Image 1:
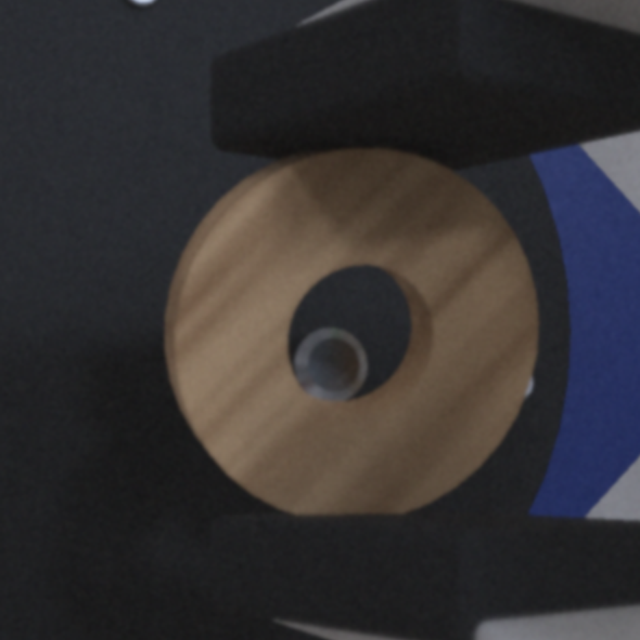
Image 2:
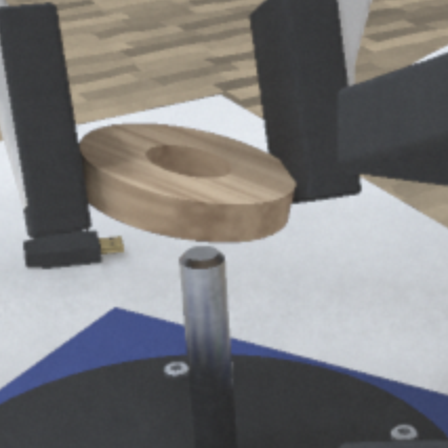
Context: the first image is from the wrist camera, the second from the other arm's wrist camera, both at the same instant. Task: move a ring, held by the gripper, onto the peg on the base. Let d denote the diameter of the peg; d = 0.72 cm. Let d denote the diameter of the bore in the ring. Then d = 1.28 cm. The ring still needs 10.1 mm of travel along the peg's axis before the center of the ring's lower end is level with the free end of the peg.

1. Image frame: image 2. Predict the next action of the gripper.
Swing the ring's tail end 13 degrees to the left and 2 degrees nearer to the camera, pivoting on its leading end. Shift the ring 2.1 mm to the right and 2.4 mm further from the camera. Then guide it straight on.
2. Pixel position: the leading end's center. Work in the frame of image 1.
[342, 330]
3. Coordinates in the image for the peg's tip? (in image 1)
[333, 364]
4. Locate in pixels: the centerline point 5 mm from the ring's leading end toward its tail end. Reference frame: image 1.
[357, 339]
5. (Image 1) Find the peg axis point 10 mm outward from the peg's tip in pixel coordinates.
[363, 358]
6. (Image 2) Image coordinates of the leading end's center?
[183, 199]
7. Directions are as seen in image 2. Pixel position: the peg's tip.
[201, 252]
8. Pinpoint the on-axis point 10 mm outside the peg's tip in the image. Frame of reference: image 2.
[197, 192]
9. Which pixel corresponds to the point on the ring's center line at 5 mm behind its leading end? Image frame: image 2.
[188, 167]
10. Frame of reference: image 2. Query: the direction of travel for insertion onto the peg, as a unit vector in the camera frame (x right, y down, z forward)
[0.00, 0.84, 0.54]
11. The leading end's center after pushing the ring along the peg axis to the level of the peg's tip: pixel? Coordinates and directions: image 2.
[188, 260]
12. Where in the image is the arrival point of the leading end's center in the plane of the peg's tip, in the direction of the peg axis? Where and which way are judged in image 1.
[313, 338]
